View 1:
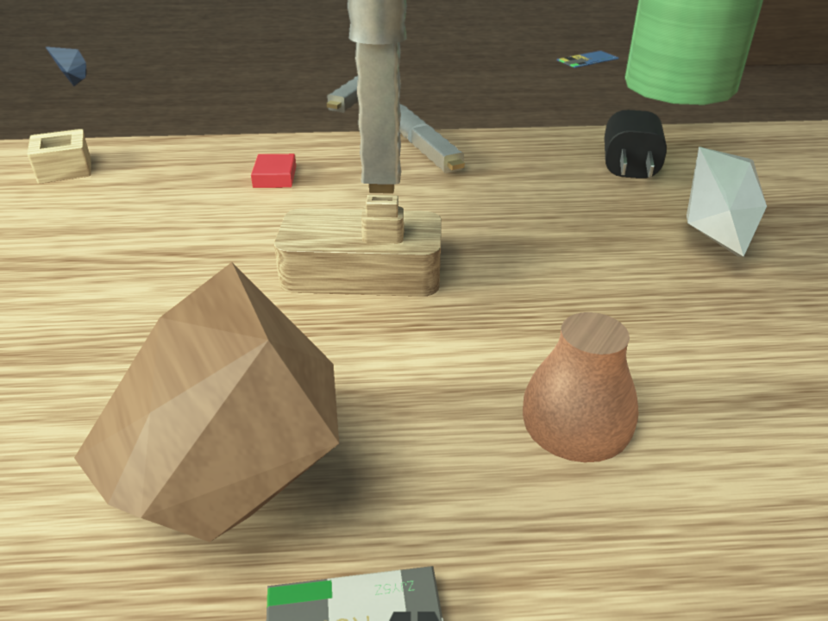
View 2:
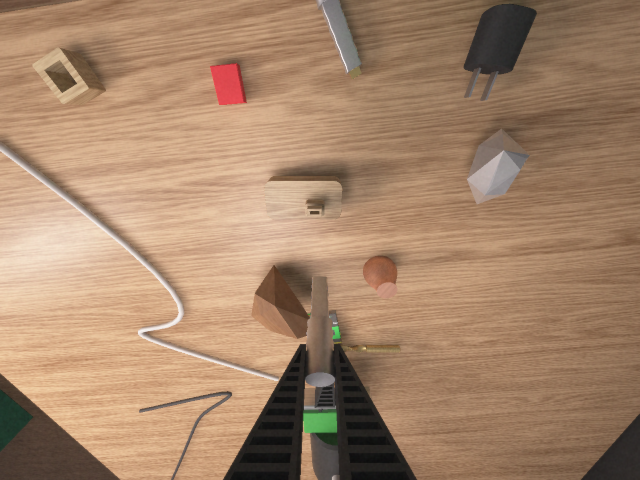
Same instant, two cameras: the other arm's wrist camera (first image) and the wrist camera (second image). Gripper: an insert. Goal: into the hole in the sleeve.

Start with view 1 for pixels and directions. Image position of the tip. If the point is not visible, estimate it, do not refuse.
(381, 191)
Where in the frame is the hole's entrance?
(382, 198)
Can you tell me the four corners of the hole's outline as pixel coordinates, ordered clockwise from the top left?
(372, 196), (392, 197), (392, 200), (371, 200)
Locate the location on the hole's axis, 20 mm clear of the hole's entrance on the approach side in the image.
(380, 149)
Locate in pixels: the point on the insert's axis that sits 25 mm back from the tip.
(379, 112)
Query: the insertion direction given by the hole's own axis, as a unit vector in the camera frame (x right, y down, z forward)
[0.00, 0.80, 0.60]
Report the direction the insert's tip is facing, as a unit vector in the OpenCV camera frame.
[-0.01, 0.80, 0.60]
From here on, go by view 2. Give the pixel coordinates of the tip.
(319, 277)
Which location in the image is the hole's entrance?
(314, 212)
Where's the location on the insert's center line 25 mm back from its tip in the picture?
(319, 299)
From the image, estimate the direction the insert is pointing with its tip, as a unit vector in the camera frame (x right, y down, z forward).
[0.00, -0.46, 0.89]
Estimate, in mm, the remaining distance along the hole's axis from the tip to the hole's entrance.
26.0 mm
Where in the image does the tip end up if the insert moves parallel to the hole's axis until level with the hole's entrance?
(319, 260)
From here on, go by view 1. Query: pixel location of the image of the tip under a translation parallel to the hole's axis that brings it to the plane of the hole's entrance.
(383, 262)
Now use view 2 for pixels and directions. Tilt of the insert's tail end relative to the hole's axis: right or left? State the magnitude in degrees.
0°
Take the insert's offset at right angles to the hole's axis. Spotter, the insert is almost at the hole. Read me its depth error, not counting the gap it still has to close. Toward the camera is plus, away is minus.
-44.1 mm
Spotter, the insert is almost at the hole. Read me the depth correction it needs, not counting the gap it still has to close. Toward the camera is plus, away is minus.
+44.1 mm
